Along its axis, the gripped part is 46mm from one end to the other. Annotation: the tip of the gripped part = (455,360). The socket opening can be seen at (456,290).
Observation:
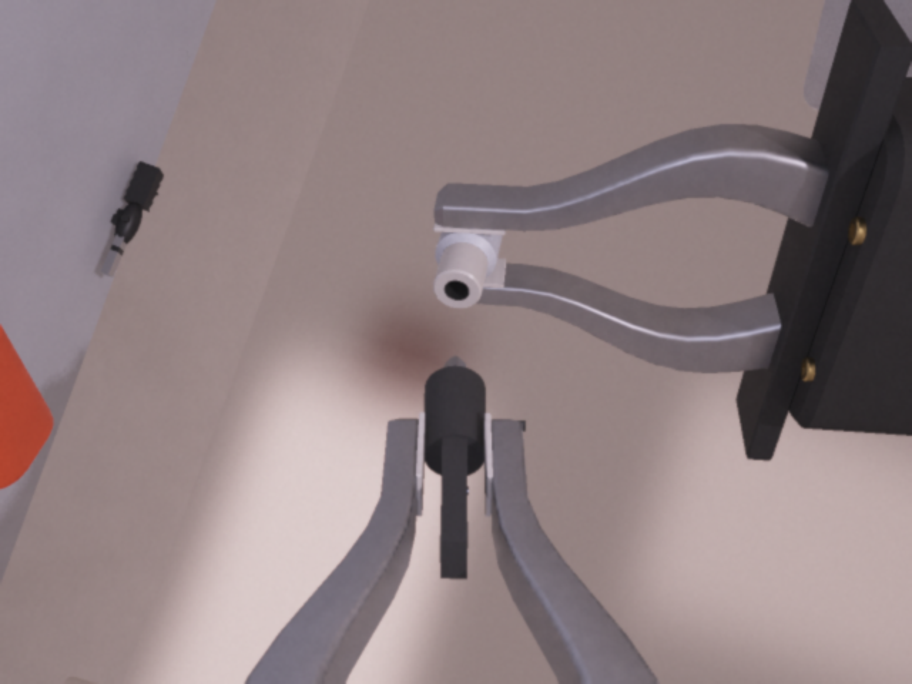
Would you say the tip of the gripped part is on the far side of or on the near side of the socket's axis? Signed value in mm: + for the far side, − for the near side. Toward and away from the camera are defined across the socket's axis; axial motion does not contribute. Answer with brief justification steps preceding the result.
Tip at (455,360), socket at (456,290)
Gap along the axis ≈ 16.2 mm
Pushed straight in, it lands at (469,304)
Its miss has a component of 10.3 px to the far side
Scale that way ≈ 3.9 px/mm
Offset = 10.3 / 3.9 = 2.6 mm
=> 2.6
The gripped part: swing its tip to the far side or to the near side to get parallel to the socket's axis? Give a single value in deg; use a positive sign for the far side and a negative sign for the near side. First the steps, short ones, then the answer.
If it were straight, the gripped part would be seen about 44° from end-on
It's seen about 38° from end-on
Its rear end leans 44 - 38 = 6° to the near side, so its tip points to the far side
=> -6
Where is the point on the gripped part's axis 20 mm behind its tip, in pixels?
(454,435)
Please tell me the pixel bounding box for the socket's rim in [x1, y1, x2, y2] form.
[445, 281, 468, 299]
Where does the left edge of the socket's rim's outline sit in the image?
(445,287)
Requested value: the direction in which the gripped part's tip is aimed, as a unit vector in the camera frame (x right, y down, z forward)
[0.00, -0.61, 0.80]
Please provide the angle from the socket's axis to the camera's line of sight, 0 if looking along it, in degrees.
40°
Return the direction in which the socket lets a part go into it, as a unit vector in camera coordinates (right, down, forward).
[0.17, -0.66, 0.73]
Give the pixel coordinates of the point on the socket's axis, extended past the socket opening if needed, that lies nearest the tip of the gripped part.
(441,345)
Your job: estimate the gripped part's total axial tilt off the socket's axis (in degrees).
11°
